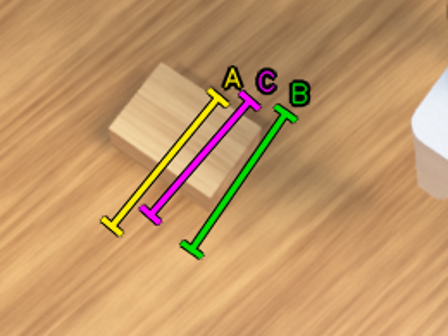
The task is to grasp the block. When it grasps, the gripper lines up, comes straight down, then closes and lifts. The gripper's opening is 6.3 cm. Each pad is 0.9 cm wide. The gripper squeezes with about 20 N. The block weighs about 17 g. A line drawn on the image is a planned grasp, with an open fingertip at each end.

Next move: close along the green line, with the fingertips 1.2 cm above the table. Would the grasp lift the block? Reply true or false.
false
